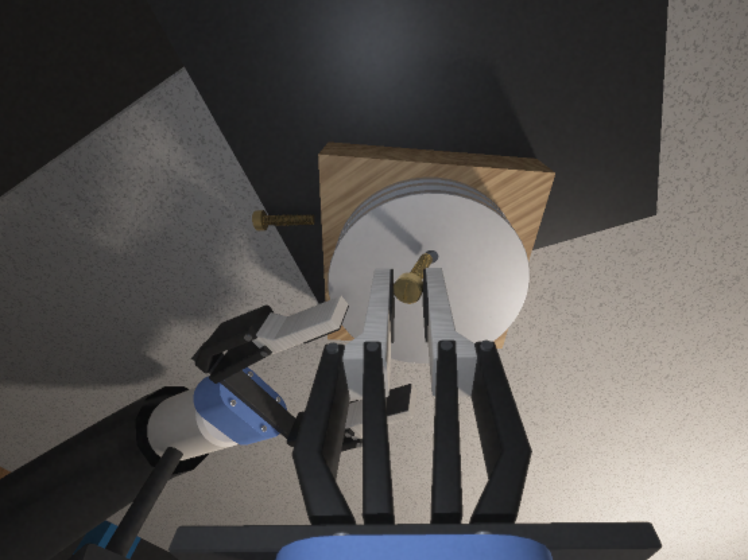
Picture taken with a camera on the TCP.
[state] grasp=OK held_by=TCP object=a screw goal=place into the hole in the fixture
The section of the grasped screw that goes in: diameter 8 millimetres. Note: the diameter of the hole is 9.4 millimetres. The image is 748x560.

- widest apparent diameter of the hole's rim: 15 px
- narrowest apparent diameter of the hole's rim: 13 px
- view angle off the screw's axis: 26°
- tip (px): (426, 259)
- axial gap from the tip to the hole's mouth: 3 mm

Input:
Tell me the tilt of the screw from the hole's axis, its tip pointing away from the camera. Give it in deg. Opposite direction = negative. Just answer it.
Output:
8

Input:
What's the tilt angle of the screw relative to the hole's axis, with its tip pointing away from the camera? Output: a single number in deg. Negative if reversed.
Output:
8
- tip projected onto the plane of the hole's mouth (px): (425, 256)
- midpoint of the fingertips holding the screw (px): (408, 287)
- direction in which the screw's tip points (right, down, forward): [0.28, -0.46, 0.84]
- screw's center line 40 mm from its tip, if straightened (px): (430, 295)
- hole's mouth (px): (430, 256)

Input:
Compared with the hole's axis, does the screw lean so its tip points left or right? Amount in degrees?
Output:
right, 16°

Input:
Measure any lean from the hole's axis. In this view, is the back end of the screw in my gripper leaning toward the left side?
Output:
Yes
